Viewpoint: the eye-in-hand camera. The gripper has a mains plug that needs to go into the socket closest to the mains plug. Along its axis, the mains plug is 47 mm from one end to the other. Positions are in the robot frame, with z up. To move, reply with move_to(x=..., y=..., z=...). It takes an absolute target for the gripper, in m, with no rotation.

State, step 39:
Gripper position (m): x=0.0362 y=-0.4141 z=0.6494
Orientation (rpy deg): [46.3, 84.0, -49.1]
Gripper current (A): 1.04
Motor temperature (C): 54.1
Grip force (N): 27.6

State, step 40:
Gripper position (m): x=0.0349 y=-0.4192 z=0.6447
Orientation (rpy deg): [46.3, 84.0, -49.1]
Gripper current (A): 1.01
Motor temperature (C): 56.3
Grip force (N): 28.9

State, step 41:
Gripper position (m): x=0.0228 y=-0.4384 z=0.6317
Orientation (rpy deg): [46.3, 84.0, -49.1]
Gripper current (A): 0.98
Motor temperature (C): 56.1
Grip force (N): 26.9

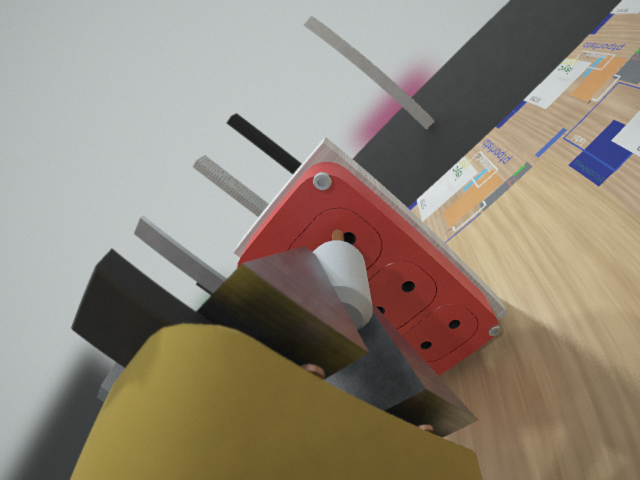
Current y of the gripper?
-0.4384
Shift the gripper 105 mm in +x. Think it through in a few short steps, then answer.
Now at x=0.0228 y=-0.4384 z=0.6317
Move by x=0.1050 y=0.0000 z=0.0000
x: 0.0228 + 0.1050 = 0.1278
y: -0.4384 + 0.0000 = -0.4384
z: 0.6317 + 0.0000 = 0.6317
Answer: move_to(x=0.1278, y=-0.4384, z=0.6317)
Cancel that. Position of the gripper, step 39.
x=0.0362 y=-0.4141 z=0.6494
